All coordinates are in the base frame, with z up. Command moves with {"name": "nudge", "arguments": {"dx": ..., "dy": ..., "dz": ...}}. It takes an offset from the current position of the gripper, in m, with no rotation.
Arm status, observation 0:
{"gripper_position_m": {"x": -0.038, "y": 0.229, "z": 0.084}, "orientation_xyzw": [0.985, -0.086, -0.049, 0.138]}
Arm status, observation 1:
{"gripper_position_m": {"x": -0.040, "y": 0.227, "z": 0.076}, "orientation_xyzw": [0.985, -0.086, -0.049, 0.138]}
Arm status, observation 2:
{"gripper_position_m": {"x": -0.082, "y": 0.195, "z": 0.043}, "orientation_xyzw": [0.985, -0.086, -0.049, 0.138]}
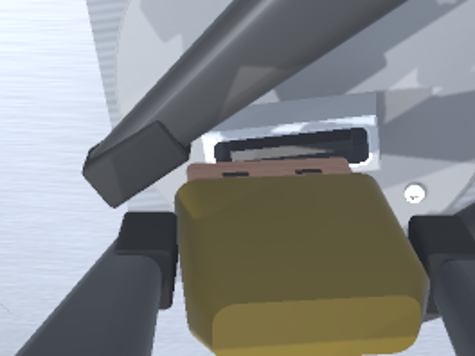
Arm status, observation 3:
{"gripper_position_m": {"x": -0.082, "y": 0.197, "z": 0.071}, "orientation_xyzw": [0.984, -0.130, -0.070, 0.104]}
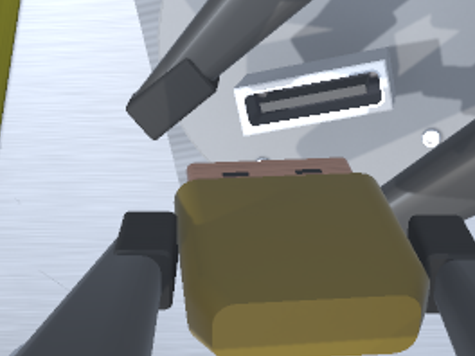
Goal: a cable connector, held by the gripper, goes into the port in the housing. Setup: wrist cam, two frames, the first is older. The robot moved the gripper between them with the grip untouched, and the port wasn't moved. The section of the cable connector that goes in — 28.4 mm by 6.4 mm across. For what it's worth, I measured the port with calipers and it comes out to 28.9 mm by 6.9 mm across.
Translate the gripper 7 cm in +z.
{"name": "nudge", "arguments": {"dx": 0.000, "dy": 0.000, "dz": 0.070}}
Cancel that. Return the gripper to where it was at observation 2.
{"name": "nudge", "arguments": {"dx": 0.000, "dy": -0.002, "dz": -0.028}}
